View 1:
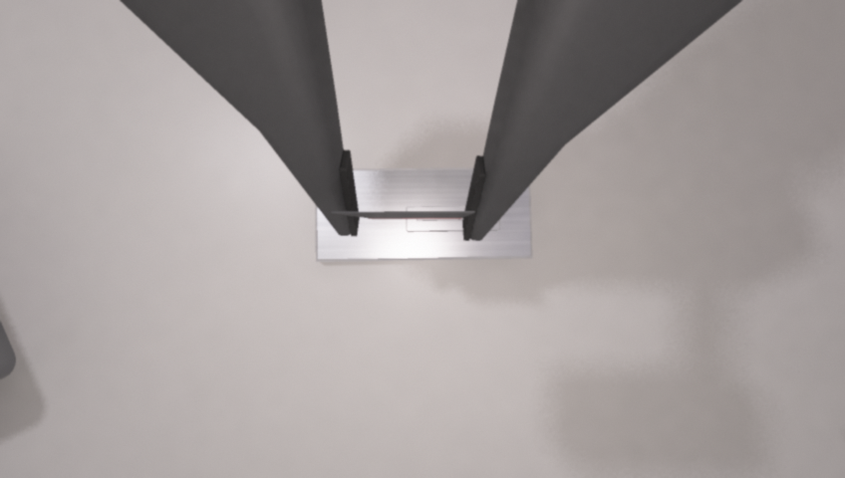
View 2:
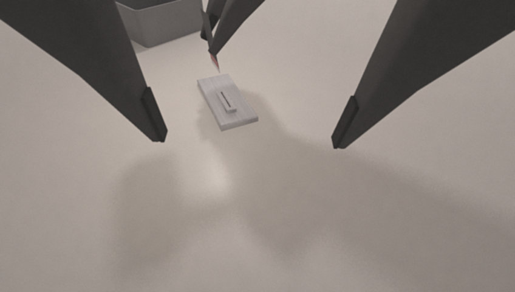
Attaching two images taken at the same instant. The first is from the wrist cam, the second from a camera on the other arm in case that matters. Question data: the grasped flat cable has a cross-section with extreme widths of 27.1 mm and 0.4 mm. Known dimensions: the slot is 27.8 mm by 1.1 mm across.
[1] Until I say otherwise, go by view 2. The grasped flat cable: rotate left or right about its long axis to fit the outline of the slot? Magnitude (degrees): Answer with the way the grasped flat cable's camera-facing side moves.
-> right, 1°
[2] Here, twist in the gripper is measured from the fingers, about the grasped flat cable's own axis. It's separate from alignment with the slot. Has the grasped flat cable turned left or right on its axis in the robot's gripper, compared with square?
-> right
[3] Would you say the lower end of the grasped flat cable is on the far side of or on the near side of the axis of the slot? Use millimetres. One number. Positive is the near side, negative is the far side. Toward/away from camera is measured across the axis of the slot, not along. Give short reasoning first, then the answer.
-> Tip at [215, 67], slot at [225, 99]
Gap along the axis ≈ 26.5 mm
Pushed straight in, it lands at [218, 91]
Its miss has a component of 7.6 px to the far side
Scale that way ≈ 0.57 px/mm
Offset = 7.6 / 0.57 = 13.3 mm
=> -13.3
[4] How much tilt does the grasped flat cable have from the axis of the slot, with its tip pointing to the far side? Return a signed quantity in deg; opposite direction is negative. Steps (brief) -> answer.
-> Tip at [215, 67]
30 mm back along its center line: [208, 33]
If it were straight, that would be at [211, 34]
The difference has a component of 0.7 px to the far side
At about 0.46 px/mm, that's 0.7 / 0.46 = 1.5 mm
Its tail end leans asin(1.5 / 30) = 3° that way, so its tip points to the near side
=> -3
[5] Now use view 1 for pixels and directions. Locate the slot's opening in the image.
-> [453, 218]
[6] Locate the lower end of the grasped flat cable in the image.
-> [416, 218]
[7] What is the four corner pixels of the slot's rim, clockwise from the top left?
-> [417, 217], [488, 216], [489, 219], [417, 220]
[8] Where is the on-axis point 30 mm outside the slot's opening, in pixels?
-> [464, 209]
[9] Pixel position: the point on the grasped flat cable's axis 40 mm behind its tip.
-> [405, 213]
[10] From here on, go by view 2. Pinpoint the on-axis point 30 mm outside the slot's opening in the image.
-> [222, 70]
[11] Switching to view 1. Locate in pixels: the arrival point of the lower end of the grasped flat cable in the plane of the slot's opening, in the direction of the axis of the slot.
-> [415, 225]
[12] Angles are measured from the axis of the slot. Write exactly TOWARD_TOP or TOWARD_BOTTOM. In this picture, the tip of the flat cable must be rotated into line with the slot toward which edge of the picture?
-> TOWARD_BOTTOM
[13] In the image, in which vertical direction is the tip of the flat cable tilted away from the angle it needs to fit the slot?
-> Up
